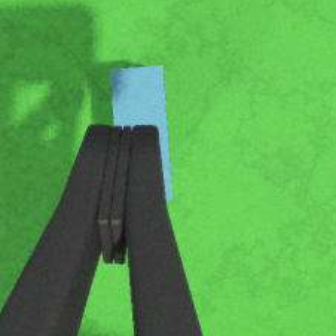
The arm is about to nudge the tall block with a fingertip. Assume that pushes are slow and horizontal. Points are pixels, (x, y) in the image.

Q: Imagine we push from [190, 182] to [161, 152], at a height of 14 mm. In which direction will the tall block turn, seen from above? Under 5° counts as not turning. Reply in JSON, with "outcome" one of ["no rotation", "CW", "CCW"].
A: {"outcome": "CW"}
